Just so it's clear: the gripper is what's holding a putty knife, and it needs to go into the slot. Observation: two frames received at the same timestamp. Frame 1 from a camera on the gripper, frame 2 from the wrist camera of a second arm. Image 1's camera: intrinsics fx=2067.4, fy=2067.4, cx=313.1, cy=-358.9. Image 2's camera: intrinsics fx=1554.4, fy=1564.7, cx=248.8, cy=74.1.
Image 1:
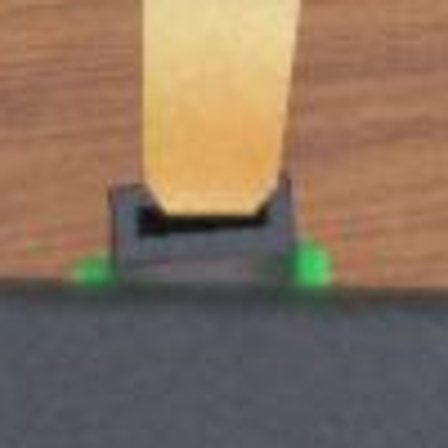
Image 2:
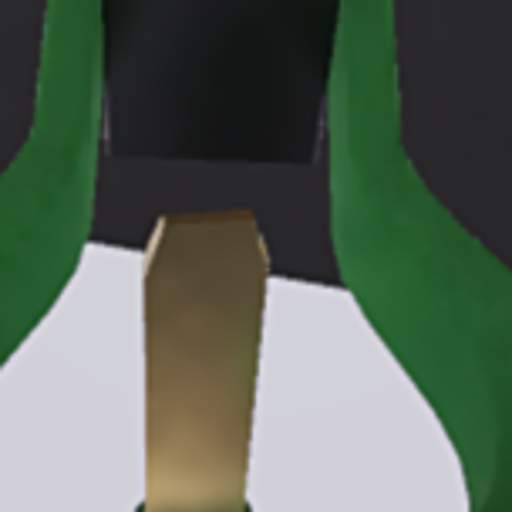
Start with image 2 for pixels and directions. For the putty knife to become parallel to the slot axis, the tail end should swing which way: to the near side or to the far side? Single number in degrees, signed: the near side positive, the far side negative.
0.0
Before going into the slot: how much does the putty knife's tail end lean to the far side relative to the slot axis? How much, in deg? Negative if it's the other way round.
0.0
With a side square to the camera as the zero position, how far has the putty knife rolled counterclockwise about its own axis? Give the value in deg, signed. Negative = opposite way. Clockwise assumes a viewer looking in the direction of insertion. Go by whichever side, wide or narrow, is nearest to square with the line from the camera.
-7.7
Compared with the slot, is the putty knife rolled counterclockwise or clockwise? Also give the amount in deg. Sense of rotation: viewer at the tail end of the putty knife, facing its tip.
Clockwise, 6.9 deg
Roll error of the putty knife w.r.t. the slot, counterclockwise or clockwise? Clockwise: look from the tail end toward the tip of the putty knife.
Clockwise
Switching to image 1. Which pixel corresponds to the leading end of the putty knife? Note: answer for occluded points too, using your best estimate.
(209, 207)
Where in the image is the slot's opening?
(202, 217)
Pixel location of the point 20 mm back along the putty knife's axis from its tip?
(214, 115)
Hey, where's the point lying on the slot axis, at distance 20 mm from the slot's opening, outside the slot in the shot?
(209, 130)
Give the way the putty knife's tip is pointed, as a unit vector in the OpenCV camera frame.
[-0.06, 0.60, 0.79]
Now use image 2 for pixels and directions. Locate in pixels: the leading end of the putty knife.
(207, 217)
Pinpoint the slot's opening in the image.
(212, 124)
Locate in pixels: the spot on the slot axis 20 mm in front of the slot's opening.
(205, 254)
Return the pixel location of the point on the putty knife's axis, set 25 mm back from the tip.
(201, 358)
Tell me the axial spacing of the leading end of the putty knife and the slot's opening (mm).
9.6 mm
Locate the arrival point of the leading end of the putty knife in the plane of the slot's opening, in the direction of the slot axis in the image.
(211, 152)
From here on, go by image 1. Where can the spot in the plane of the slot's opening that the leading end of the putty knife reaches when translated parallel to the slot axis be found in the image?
(205, 246)
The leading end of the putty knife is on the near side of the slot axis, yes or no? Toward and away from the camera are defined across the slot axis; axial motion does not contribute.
Yes
